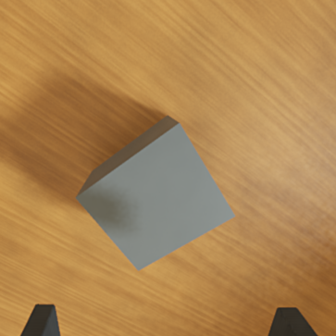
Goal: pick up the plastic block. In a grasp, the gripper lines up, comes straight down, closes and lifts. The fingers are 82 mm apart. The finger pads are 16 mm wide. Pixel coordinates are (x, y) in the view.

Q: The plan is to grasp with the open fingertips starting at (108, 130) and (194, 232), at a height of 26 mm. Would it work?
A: Yes
